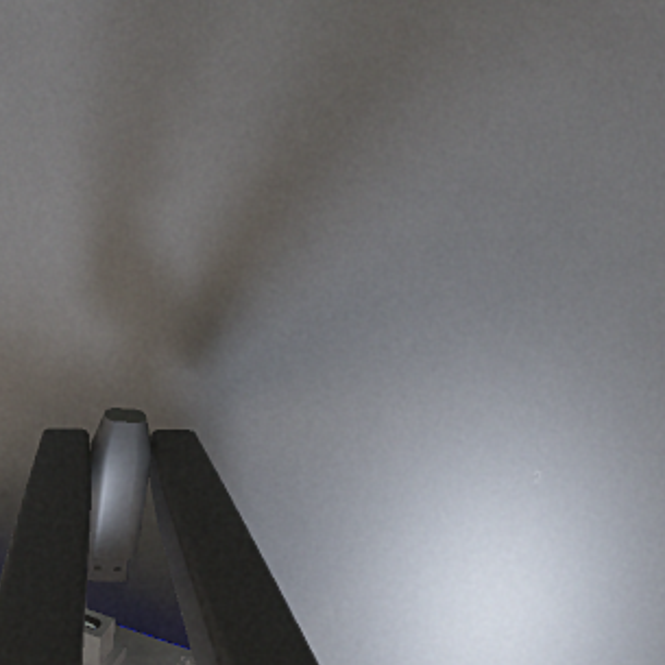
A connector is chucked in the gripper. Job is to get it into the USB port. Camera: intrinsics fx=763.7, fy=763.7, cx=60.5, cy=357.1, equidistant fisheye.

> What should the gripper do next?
Swing the connector's tail end 2.8 deg to the left, pivoting on its leading end. Turn it 28.6 deg clockwise, as seen from its tail end. Shift the connector 5 mm to the left and 3 mm nearer to the camera. Then slide it straight in.
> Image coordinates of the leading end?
x=105, y=577
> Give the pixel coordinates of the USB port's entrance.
x=79, y=618
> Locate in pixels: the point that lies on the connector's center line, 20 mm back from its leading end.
x=116, y=490
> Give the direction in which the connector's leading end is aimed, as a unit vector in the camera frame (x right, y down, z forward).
[-0.06, 0.91, 0.41]
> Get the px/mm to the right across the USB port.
5.3
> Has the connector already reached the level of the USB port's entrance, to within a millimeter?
no
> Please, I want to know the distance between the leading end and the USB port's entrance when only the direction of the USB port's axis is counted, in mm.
8 mm
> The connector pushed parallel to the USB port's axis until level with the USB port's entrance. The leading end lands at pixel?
x=103, y=608
